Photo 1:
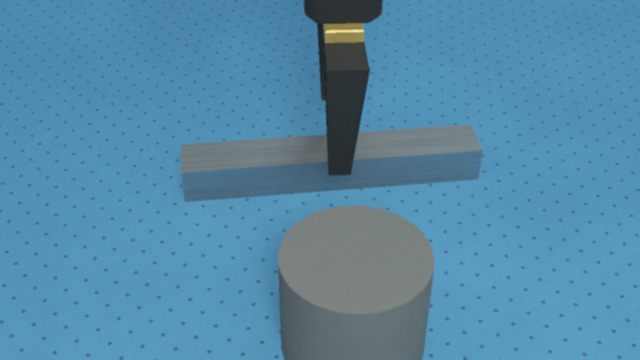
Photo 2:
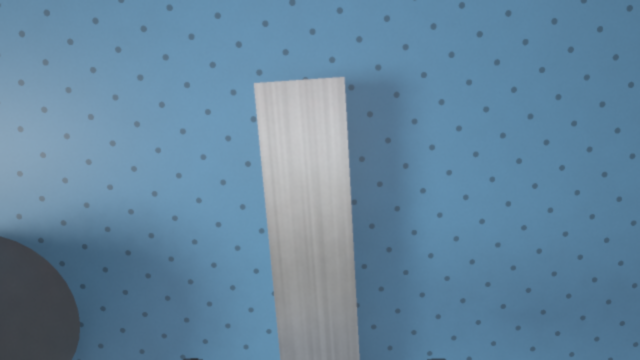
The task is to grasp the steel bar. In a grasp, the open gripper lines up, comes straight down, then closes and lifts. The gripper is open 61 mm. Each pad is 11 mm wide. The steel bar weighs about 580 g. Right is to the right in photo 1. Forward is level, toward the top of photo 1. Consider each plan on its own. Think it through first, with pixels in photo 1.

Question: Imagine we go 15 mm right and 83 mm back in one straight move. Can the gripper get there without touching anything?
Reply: Path of the gripper's tip: (335, 132) to (371, 242)
Height above the table: 30 mm to 30 mm
After 40 mm, a finger hits the plastic cylinder at (355, 205).
Answer: No.

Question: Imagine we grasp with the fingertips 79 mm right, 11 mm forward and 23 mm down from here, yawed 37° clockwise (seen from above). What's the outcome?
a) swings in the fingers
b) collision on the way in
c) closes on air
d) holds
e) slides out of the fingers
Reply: Open fingertips: (453, 185) and (503, 129)
Their height above the table: 7 mm
Way in: clear.
The fingers overlap it by 13 mm from their tips.
They meet a corner or a slope.
That's too steep for friction to hold.
Answer: e

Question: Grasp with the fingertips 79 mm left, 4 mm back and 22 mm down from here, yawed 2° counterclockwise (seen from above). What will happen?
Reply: Open fingertips: (186, 135) and (182, 206)
Their height above the table: 8 mm
Way in: clear.
The fingers overlap it by 11 mm from their tips.
Width at the pads: 23 mm
Once gripped, the pads press on it head-on.
Weight: about 580 g
Center of mass: (331, 162), 77 mm horizontally from the middle of where it's gripped
That's more twist than the pads can resist.
Answer: It swings in the fingers, since they grip too far from its center of mass.

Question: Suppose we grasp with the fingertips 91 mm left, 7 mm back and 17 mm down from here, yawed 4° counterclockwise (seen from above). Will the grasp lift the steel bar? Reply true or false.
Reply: Open fingertips: (161, 132) and (159, 203)
Their height above the table: 13 mm
Way in: clear.
Between the pads: nothing. They close 6 mm to the side of it.
Answer: false
